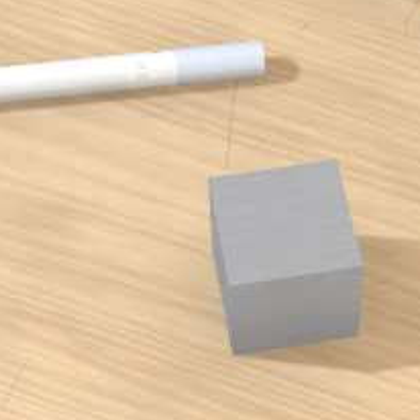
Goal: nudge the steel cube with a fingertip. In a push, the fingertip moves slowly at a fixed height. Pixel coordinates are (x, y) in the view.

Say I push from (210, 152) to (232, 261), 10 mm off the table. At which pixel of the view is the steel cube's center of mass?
(284, 258)

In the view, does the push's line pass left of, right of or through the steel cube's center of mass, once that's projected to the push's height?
Left of it

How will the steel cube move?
It slides, and turns counterclockwise by about 30° (seen from above).
